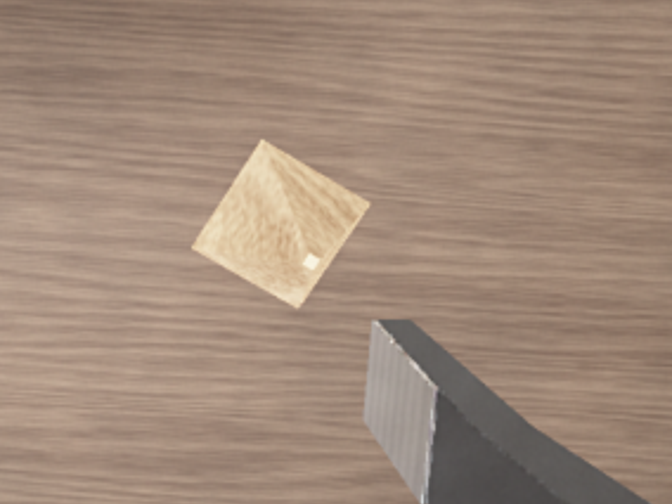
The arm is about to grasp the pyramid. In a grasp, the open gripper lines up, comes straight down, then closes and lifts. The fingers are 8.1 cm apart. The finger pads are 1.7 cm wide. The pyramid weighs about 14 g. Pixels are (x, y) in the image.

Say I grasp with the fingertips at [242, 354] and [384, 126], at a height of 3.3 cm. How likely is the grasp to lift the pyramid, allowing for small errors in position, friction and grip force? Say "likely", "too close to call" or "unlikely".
too close to call
